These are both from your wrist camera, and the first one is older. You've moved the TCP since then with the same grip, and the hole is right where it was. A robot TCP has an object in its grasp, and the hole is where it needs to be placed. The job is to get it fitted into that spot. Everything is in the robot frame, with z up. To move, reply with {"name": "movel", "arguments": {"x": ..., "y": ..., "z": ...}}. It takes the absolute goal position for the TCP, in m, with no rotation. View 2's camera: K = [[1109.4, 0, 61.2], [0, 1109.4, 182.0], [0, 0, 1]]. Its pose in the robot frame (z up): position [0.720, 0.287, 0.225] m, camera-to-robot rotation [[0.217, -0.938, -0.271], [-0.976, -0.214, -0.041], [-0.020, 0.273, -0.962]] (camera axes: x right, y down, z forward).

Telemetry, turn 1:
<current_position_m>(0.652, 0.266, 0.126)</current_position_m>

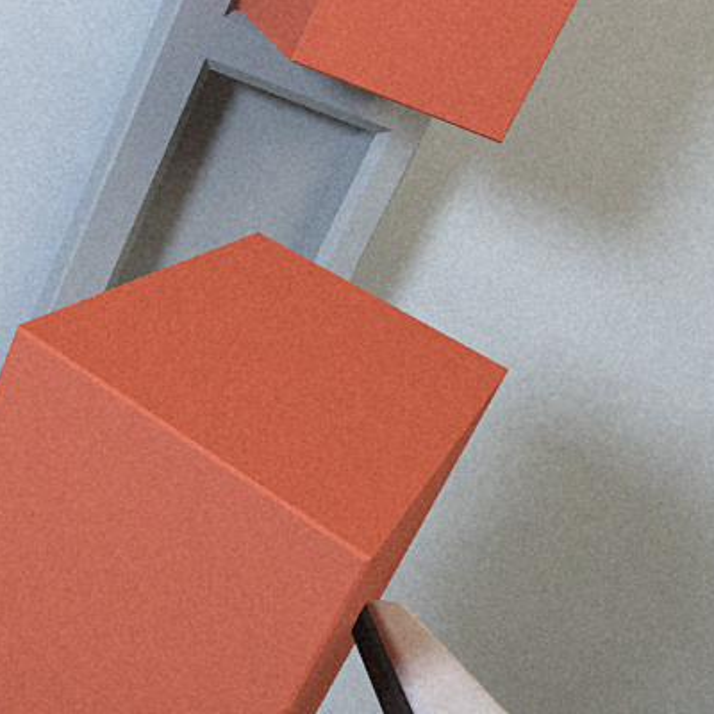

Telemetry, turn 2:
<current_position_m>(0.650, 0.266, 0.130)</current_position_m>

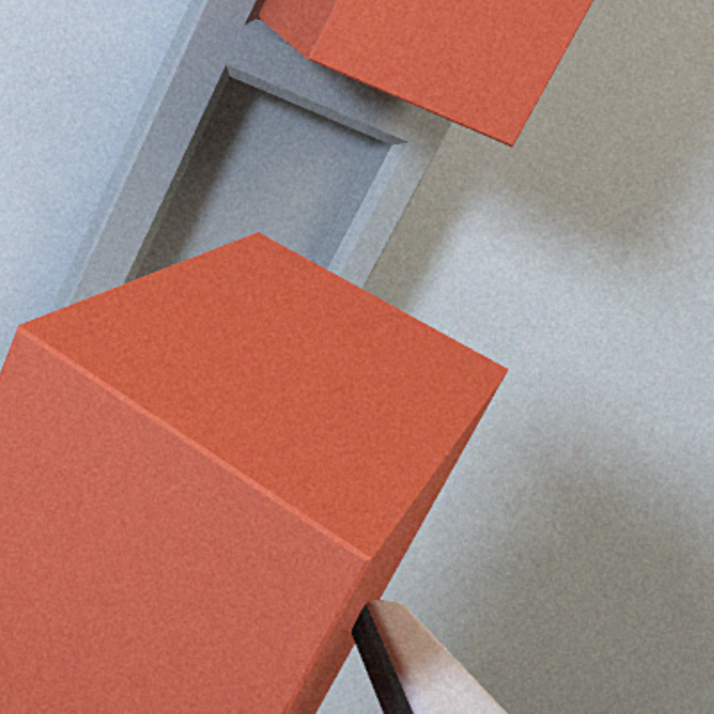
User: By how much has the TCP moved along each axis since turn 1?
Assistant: (-0.002, 0.000, 0.004)
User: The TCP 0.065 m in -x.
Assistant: {"name": "movel", "arguments": {"x": 0.585, "y": 0.266, "z": 0.130}}
